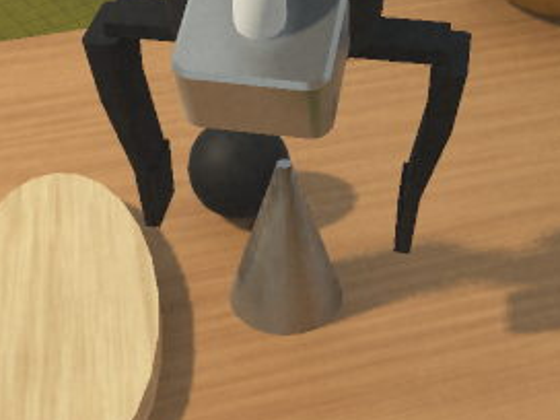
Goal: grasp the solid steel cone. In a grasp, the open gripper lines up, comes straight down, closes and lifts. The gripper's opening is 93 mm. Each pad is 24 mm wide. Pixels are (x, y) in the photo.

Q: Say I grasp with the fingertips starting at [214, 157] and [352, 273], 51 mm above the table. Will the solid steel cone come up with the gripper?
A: Yes
